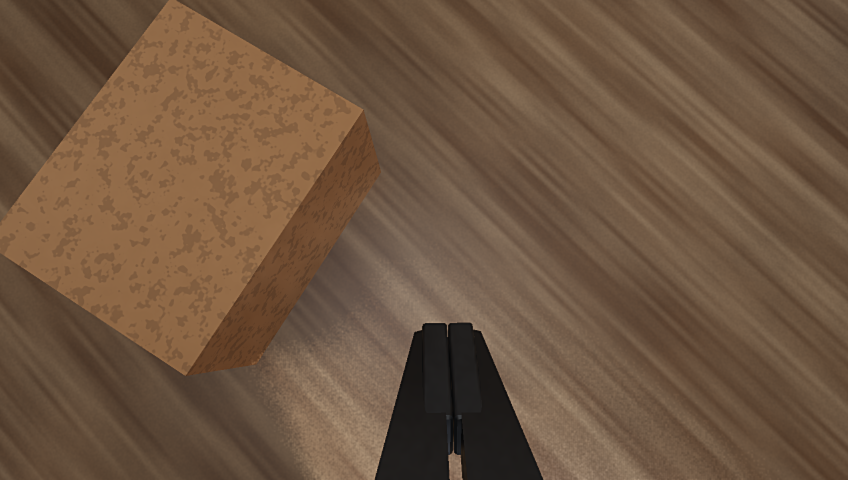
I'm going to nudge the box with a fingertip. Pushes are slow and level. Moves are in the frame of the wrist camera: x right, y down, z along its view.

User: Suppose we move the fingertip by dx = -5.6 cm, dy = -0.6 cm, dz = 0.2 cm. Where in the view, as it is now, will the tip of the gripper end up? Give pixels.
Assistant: (202, 309)

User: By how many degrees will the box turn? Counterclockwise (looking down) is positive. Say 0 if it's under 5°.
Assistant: -21

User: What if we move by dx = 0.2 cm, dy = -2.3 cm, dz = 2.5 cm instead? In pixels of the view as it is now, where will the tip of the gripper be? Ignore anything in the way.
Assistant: (452, 236)

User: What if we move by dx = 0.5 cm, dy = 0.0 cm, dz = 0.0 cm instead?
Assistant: (470, 339)

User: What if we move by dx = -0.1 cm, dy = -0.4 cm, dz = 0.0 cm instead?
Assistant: (443, 320)

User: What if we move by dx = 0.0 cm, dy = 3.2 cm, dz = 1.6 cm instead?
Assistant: (444, 453)

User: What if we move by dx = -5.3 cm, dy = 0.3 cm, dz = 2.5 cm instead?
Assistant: (247, 332)

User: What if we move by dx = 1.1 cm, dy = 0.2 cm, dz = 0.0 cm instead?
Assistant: (494, 347)
